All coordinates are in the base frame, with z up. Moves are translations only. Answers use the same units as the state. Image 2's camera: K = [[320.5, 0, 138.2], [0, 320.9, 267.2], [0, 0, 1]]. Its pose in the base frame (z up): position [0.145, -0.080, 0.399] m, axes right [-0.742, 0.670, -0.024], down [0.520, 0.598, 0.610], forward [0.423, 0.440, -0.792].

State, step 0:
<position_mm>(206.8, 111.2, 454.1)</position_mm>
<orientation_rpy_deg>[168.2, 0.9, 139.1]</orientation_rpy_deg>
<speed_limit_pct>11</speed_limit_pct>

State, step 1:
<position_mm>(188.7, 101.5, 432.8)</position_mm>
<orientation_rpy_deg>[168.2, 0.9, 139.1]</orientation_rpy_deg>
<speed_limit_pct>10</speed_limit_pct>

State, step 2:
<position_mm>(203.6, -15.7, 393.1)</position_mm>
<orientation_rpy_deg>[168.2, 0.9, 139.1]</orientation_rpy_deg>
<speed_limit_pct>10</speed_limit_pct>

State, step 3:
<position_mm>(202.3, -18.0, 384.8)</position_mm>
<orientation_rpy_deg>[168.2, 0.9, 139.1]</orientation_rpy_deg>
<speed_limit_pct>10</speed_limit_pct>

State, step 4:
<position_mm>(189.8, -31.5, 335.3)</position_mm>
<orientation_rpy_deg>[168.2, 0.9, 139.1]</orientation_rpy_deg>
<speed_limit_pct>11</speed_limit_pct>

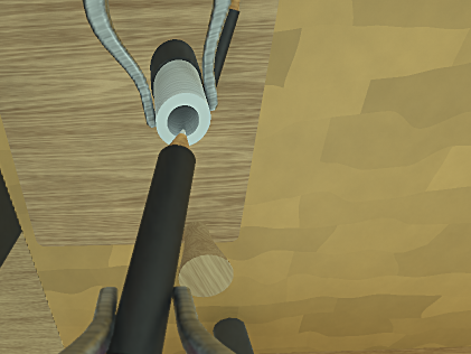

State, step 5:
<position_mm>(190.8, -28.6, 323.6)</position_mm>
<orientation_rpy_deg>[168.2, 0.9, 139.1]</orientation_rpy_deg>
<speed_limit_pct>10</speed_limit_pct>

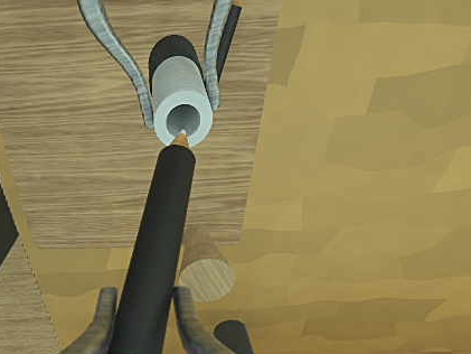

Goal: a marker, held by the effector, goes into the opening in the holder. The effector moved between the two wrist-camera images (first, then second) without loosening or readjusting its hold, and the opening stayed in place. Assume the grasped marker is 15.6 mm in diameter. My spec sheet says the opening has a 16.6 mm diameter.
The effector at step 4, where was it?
(189.8, -31.5, 335.3)
